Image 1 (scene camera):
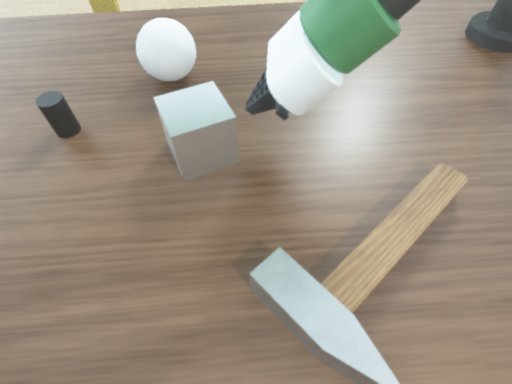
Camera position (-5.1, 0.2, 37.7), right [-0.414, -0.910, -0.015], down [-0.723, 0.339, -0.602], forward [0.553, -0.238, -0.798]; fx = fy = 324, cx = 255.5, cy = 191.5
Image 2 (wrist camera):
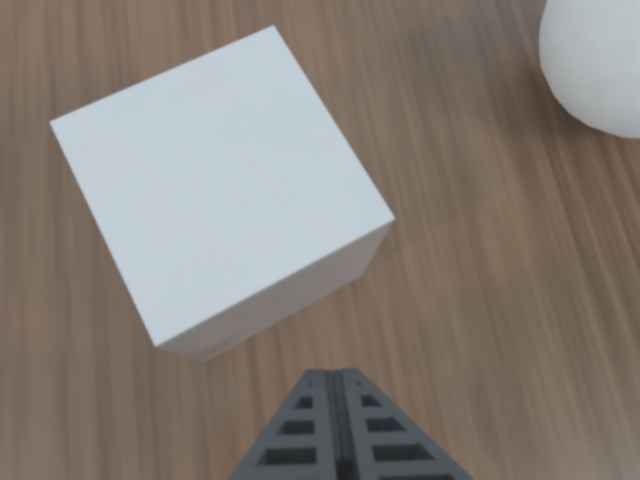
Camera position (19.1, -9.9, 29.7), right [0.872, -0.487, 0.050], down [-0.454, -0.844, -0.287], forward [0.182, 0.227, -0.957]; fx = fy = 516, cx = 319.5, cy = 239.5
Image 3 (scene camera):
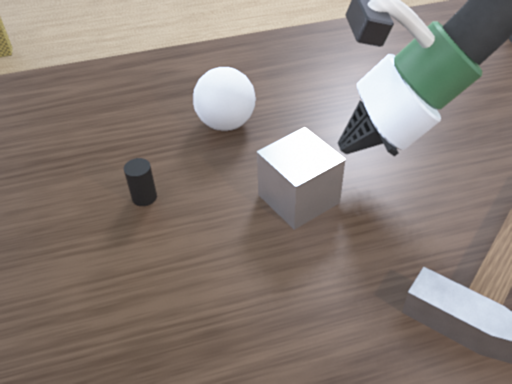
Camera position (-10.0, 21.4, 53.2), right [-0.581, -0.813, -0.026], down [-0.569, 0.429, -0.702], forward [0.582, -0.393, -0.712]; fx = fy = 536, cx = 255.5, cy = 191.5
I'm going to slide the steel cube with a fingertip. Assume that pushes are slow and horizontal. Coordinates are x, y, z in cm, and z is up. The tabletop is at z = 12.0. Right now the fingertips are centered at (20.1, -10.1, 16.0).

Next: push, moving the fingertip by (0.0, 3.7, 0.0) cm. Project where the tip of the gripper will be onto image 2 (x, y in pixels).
(264, 261)

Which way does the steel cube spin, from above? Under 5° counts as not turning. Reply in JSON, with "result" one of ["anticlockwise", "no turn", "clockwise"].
{"result": "no turn"}
